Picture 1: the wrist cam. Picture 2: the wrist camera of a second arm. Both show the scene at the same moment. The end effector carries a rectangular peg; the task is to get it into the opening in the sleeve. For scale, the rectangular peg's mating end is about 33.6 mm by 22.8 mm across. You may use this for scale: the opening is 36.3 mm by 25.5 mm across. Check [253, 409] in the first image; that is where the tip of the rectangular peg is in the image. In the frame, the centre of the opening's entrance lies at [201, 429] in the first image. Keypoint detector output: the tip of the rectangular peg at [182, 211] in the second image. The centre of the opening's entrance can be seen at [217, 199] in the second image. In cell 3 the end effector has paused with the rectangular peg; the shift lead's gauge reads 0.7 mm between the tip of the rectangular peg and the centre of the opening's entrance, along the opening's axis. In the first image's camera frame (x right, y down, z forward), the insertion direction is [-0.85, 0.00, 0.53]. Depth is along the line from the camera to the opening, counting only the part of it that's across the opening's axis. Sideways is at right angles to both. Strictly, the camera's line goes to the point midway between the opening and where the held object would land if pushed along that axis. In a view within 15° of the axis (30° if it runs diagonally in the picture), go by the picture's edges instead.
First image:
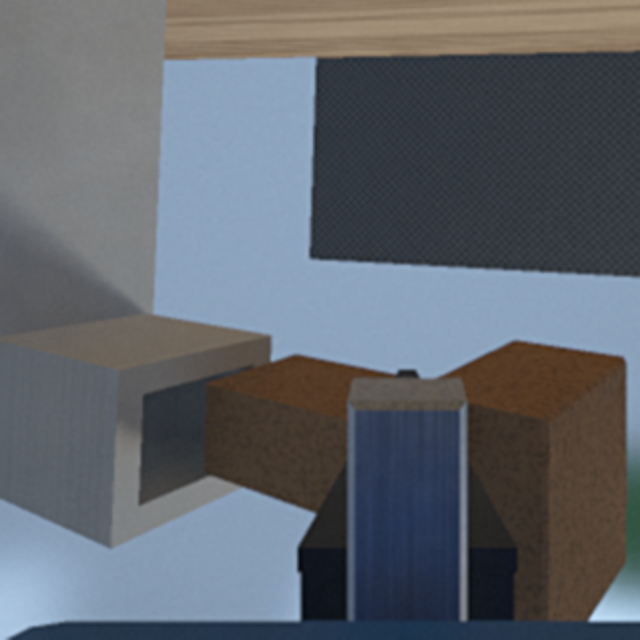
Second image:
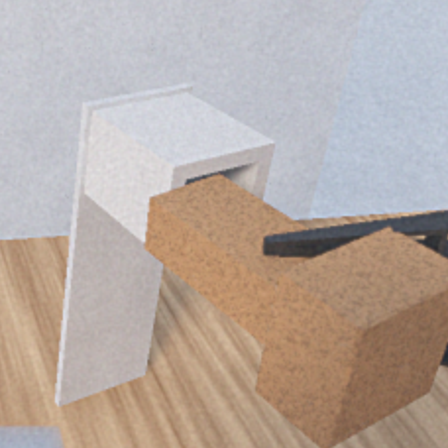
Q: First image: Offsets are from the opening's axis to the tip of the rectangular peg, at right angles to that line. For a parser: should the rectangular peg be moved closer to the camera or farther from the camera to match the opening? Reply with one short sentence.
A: It should be moved closer to the camera.
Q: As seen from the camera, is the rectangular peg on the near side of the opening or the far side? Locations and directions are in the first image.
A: far
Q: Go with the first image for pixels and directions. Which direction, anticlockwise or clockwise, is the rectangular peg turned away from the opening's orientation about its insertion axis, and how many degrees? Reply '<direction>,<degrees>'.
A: anticlockwise,3
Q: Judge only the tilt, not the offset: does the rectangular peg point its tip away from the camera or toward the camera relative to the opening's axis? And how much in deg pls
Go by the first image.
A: 2° away
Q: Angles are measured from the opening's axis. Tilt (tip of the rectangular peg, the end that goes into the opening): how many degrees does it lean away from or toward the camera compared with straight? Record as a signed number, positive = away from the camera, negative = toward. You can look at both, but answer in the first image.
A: 2°
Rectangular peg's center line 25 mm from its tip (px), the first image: [324, 428]
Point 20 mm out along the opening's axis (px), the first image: [260, 445]
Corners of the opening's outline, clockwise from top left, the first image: [143, 394], [254, 364], [250, 458], [138, 506]
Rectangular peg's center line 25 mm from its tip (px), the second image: [228, 244]
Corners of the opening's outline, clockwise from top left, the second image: [185, 179], [259, 161], [247, 216], [175, 237]
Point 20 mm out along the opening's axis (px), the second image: [254, 224]
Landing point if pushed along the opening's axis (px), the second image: [180, 210]
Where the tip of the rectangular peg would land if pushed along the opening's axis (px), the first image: [251, 408]
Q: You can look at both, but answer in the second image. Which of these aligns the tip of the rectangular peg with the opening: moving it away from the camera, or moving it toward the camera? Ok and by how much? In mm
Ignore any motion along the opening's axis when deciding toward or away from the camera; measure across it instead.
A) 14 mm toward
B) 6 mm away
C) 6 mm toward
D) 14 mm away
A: D
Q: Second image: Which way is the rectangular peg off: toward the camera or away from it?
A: Toward the camera, 14 mm.
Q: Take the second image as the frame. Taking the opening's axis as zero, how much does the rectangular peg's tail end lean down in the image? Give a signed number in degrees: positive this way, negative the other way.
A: -1
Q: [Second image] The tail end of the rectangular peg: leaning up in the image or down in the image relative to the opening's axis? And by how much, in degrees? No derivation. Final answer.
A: 1° up
